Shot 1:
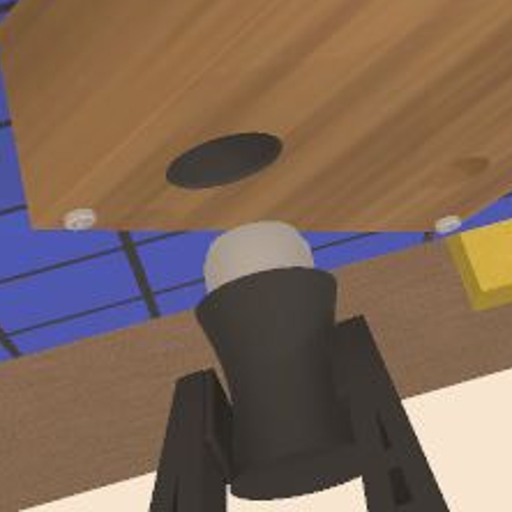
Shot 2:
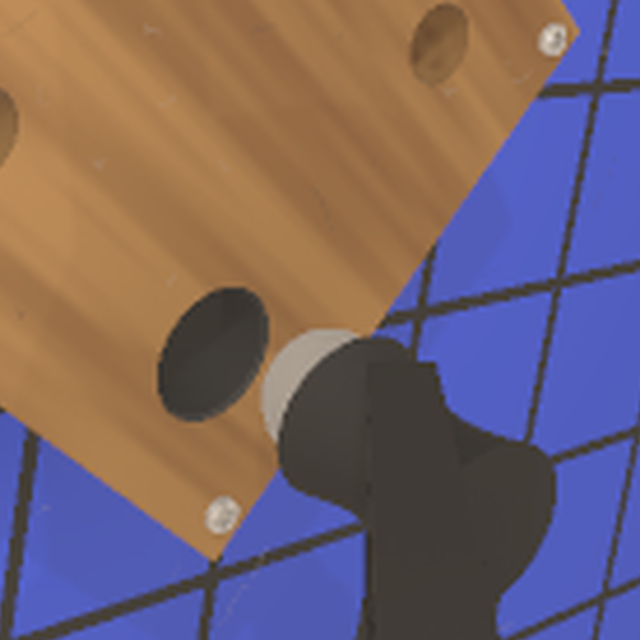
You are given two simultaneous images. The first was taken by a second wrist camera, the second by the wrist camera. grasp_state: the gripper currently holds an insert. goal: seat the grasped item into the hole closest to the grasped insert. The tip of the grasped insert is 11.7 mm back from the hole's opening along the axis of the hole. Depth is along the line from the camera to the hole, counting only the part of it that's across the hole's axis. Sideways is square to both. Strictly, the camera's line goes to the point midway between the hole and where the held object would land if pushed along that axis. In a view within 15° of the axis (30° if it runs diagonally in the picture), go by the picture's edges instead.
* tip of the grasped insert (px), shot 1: (252, 242)
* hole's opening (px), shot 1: (224, 161)
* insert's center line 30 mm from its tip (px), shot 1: (299, 442)
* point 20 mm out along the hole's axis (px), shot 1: (260, 286)
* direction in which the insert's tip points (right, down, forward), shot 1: [-0.19, -0.76, 0.62]
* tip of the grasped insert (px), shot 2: (305, 378)
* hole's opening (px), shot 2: (214, 354)
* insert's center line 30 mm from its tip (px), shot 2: (461, 511)
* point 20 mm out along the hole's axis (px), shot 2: (317, 423)
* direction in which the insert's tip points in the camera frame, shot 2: [-0.58, -0.27, 0.77]
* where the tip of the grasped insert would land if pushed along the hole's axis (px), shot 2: (247, 341)
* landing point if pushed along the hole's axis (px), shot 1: (232, 173)
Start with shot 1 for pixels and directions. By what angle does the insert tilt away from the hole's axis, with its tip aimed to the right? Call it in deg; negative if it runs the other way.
3
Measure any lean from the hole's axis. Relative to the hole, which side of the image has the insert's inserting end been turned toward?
Right
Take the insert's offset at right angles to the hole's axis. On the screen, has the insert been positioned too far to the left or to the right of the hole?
It has been positioned too far to the right.
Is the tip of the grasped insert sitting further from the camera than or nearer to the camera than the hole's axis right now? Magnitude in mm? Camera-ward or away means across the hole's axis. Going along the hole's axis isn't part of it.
further, 5 mm
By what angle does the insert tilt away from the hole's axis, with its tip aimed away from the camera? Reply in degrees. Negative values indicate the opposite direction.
6
